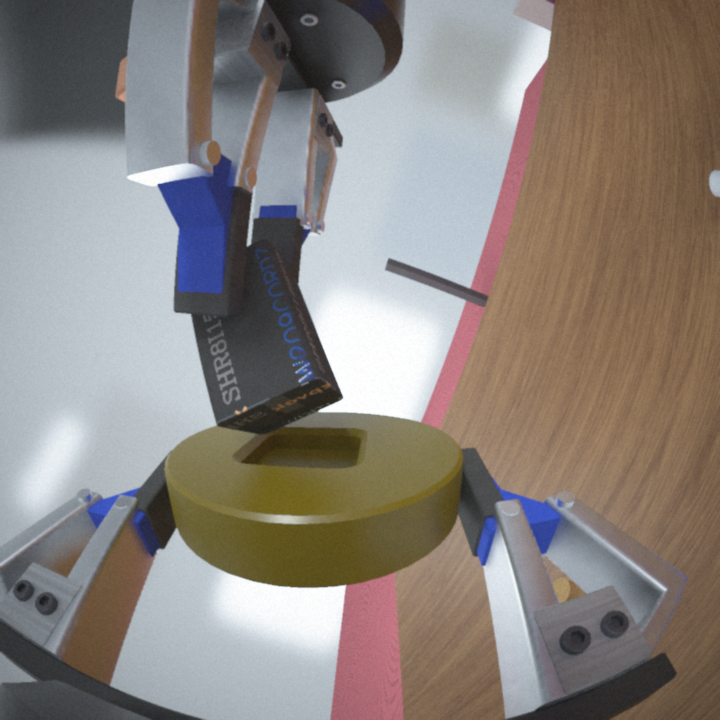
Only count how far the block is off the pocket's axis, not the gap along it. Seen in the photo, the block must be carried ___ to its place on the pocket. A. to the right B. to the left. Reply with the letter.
A
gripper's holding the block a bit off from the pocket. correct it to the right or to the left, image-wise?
to the right
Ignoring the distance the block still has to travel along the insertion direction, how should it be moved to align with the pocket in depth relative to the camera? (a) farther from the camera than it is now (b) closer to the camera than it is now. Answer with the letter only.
a
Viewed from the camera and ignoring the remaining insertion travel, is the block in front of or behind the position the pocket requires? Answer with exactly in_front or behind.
in_front
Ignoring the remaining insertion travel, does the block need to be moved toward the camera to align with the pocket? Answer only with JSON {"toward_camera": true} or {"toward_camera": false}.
{"toward_camera": false}
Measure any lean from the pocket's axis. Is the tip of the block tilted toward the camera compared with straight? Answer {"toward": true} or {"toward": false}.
{"toward": true}
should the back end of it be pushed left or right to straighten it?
right
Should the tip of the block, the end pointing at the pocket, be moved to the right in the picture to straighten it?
No
